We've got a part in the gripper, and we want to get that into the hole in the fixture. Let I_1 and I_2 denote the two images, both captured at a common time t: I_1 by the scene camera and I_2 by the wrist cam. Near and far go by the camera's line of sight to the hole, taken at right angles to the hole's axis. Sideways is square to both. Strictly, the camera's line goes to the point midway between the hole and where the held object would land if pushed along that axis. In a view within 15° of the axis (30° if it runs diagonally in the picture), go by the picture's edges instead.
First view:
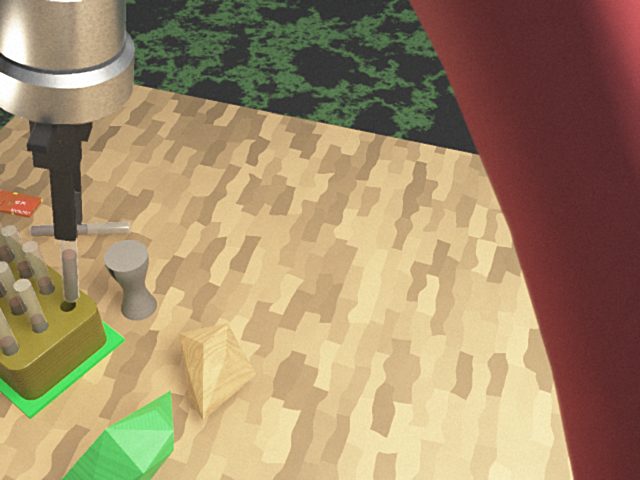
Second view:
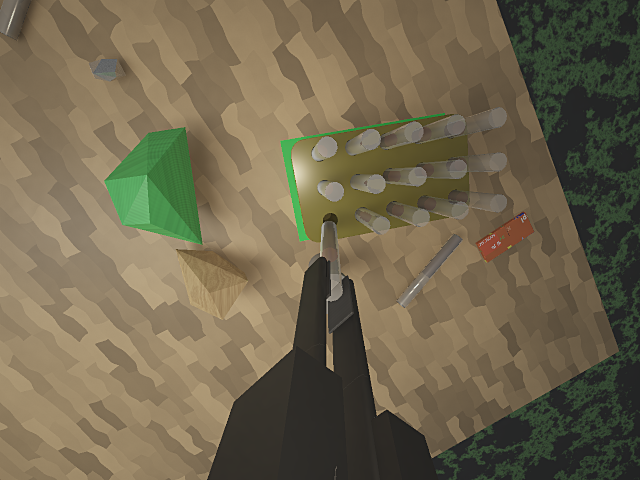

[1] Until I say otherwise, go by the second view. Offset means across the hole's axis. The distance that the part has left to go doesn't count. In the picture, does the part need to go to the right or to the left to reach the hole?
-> It needs to go to the right.
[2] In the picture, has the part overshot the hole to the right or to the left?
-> It has overshot to the left.
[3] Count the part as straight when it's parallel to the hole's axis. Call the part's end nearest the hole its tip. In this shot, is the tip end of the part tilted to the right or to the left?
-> It's tilted to the right.
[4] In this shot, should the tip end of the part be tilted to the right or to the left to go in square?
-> It should be tilted to the left.
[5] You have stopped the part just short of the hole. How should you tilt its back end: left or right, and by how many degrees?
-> Right, 7°
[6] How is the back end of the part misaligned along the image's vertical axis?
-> Tilted down
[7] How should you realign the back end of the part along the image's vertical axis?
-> Tilt it up
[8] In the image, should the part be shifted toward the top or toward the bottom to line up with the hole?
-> Toward the top
